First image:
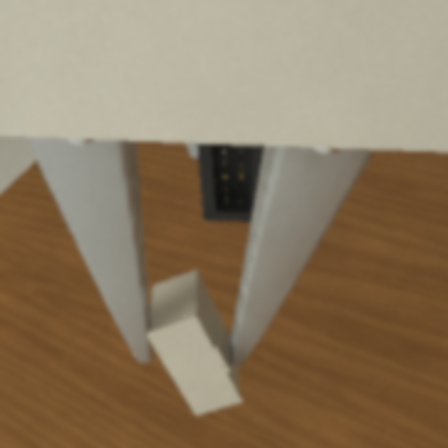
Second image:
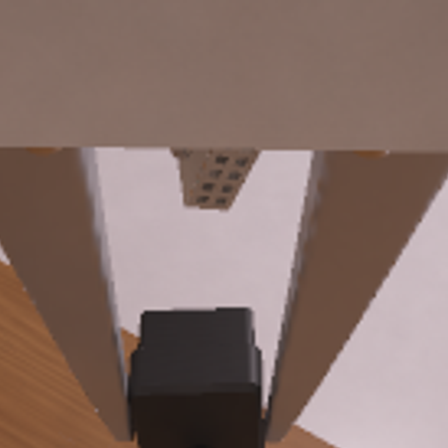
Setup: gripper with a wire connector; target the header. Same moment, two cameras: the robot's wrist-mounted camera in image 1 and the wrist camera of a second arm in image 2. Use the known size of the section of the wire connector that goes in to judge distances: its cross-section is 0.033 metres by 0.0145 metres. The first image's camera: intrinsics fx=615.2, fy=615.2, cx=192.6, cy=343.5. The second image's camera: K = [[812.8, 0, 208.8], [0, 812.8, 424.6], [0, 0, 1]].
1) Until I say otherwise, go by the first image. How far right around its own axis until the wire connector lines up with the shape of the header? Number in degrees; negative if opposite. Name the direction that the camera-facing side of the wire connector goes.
20

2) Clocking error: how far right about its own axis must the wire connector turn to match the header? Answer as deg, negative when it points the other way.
20
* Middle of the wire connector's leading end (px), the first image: (196, 317)

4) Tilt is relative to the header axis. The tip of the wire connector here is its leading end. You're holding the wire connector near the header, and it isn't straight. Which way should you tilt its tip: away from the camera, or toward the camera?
toward

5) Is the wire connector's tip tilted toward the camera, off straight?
No.
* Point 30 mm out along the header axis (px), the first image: (225, 237)
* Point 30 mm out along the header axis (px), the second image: (204, 286)
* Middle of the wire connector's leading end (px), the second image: (224, 174)
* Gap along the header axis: 70.1 mm
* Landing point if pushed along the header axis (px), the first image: (217, 169)
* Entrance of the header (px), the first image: (232, 180)
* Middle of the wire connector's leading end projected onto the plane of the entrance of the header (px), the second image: (225, 358)
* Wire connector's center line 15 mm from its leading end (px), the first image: (196, 347)
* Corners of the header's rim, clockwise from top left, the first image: (211, 144), (252, 144), (251, 213), (215, 212)
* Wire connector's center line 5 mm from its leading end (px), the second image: (222, 160)
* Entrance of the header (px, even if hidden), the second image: (202, 373)

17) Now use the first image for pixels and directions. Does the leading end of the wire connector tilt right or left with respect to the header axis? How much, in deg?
5° left

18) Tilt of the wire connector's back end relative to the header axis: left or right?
Right

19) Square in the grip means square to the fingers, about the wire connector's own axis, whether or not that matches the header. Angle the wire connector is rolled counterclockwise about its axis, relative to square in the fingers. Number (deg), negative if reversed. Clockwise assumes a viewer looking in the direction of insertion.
25
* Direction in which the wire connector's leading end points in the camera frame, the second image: [0.13, 0.93, -0.35]

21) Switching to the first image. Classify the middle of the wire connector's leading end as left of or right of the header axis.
Left

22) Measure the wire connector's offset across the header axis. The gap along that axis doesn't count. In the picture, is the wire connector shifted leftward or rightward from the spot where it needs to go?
It's shifted leftward.

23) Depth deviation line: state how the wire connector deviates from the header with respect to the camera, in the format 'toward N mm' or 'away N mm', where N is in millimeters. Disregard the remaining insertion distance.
toward 4.3 mm

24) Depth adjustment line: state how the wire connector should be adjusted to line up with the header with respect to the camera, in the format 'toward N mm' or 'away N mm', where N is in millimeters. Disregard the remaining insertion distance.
away 4.3 mm
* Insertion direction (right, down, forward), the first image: [0.12, -0.82, 0.55]
